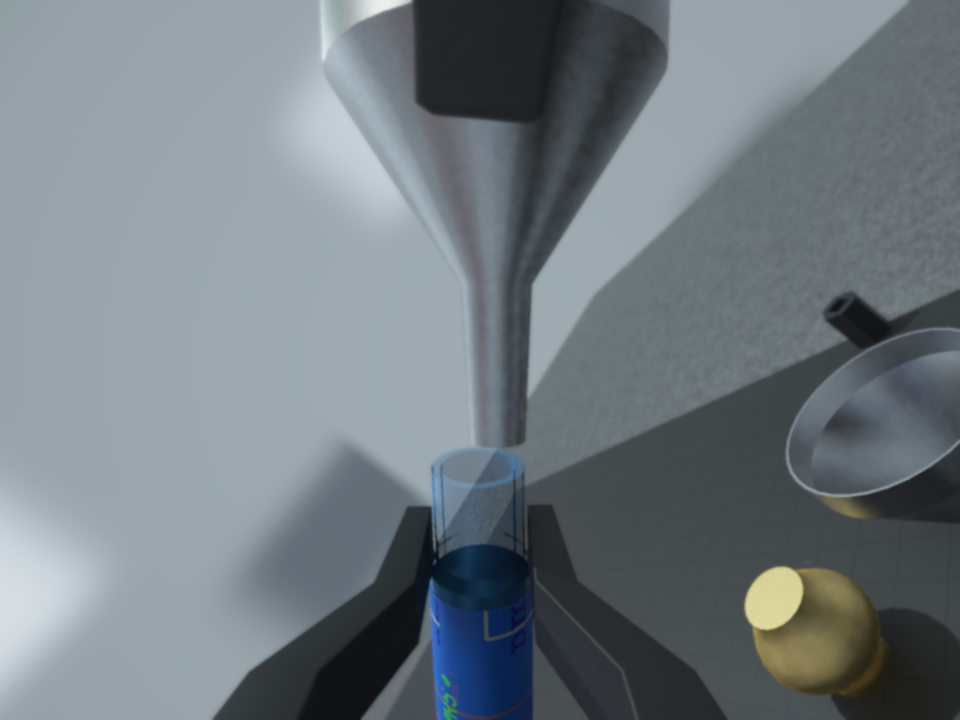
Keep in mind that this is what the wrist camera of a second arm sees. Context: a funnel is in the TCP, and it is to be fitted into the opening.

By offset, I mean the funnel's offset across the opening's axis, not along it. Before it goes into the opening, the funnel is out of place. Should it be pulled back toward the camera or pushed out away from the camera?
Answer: Pushed out
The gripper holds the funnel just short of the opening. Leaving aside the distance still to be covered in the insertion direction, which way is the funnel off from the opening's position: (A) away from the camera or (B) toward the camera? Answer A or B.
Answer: B
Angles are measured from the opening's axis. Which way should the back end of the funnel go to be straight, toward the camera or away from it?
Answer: Toward the camera, by 8°.
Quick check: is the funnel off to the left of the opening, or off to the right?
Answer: It's off to the right.
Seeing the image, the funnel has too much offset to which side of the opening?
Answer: The right
